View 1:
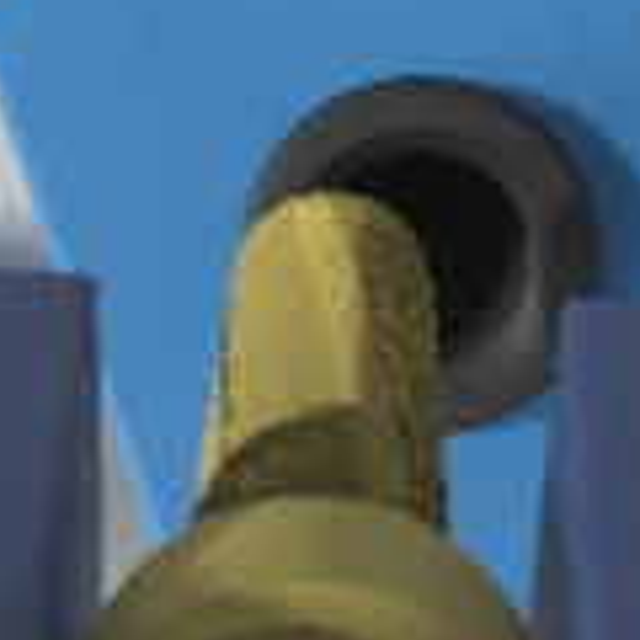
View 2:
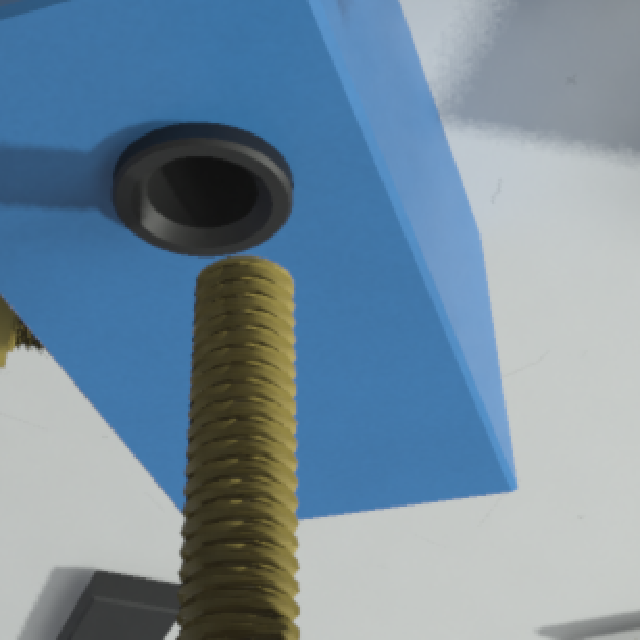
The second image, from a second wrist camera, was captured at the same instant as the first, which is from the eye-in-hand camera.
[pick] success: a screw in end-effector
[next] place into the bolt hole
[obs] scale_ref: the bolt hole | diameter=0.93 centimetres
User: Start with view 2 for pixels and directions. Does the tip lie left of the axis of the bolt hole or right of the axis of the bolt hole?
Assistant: Right

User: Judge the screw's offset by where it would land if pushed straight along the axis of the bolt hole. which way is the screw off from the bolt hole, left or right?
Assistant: right

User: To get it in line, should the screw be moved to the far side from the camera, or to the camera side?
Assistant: To the camera side, 0.7 mm.

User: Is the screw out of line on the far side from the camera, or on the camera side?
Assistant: On the far side from the camera, 0.7 mm.

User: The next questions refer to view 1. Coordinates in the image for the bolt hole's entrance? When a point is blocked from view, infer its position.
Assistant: (421, 267)

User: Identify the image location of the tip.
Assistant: (331, 289)

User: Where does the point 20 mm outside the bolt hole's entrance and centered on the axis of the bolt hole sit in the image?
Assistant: (428, 407)

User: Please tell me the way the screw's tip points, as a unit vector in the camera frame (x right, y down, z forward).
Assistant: [0.00, -0.37, 0.93]

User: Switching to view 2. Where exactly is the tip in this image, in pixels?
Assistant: (244, 283)

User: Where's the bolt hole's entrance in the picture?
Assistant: (201, 203)

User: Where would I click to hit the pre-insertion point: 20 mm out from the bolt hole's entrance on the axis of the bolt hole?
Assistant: (190, 419)

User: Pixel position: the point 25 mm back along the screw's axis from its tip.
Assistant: (238, 597)

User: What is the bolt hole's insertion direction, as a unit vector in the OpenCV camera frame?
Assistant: [0.05, -0.73, 0.68]

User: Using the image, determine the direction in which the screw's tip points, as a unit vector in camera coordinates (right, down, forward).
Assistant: [0.05, -0.73, 0.68]

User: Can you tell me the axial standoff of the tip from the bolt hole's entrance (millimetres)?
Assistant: 7.4 mm

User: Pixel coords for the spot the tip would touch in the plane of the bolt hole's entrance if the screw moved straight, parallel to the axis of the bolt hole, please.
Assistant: (245, 211)

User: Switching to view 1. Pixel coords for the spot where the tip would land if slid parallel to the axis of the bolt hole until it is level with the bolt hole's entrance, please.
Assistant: (334, 243)

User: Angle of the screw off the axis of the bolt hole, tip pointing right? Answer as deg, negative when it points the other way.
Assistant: 0

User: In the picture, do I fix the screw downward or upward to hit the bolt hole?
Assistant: Fix it downward in the picture.

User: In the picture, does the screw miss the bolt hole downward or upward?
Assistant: It misses upward in the picture.
